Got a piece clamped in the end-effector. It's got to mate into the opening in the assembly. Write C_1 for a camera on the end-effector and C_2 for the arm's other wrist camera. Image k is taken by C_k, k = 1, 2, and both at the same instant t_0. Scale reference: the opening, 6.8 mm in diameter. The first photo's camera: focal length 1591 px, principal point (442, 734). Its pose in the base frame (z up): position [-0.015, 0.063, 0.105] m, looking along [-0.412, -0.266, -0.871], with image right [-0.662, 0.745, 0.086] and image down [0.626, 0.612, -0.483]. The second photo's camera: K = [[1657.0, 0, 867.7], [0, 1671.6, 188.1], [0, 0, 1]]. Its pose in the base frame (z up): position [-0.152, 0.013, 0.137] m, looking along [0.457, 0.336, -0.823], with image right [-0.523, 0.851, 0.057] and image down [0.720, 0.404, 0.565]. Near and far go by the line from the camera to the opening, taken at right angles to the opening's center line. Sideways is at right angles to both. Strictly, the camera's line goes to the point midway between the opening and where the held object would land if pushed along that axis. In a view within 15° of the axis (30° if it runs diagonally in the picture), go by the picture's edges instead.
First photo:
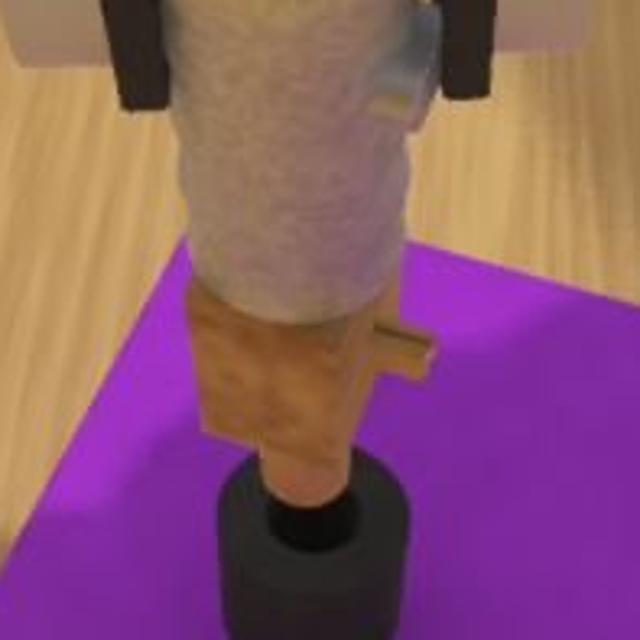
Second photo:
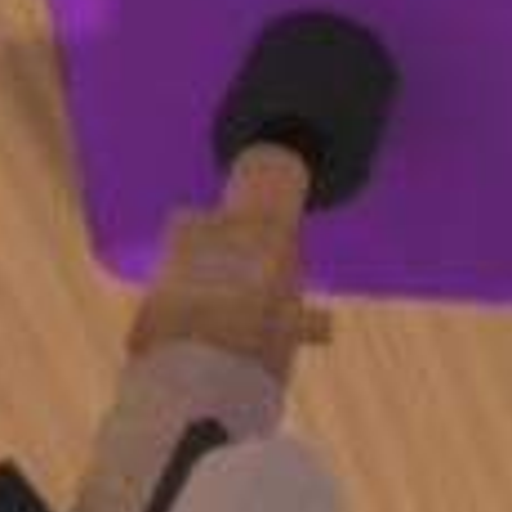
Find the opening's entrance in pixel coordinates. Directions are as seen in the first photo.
(313, 514)
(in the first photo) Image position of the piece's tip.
(306, 469)
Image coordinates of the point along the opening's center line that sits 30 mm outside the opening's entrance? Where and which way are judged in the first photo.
(322, 174)
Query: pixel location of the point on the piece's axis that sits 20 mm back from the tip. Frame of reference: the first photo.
(298, 284)
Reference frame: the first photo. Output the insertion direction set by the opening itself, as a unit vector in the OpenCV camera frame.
[-0.09, 0.48, 0.87]
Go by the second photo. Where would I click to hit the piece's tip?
(271, 171)
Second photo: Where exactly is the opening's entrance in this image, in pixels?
(292, 147)
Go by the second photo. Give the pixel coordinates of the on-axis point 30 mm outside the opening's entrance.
(195, 380)
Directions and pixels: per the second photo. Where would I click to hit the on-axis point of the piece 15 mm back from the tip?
(230, 302)
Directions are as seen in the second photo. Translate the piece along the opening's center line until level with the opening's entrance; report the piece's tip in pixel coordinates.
(283, 144)
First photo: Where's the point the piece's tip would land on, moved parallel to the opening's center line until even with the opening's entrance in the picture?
(305, 508)
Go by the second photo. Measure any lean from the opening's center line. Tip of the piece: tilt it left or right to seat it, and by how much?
Right by 3.6°
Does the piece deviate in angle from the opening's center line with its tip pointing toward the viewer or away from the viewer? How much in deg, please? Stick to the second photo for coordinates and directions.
6.9° toward
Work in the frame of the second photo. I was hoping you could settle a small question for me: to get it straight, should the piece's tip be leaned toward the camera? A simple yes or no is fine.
No
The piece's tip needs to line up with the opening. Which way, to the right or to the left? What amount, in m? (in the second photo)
0.0008 m right
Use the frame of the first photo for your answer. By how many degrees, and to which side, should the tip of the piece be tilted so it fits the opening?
1.6° to the left
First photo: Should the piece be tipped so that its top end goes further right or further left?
right
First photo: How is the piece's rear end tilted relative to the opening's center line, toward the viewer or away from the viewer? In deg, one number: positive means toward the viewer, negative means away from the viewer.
7.6
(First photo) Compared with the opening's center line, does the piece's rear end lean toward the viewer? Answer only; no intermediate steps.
yes
